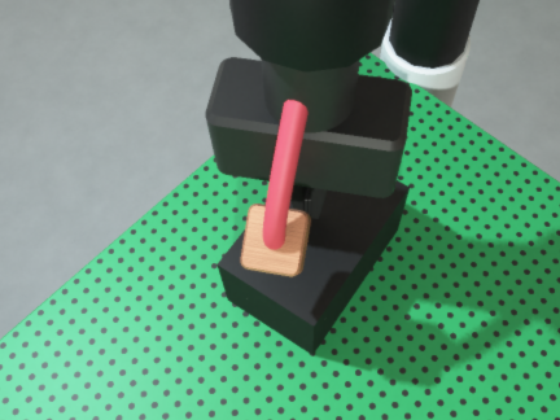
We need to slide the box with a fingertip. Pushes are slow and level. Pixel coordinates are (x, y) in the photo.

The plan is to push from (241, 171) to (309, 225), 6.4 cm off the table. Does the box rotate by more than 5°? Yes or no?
No
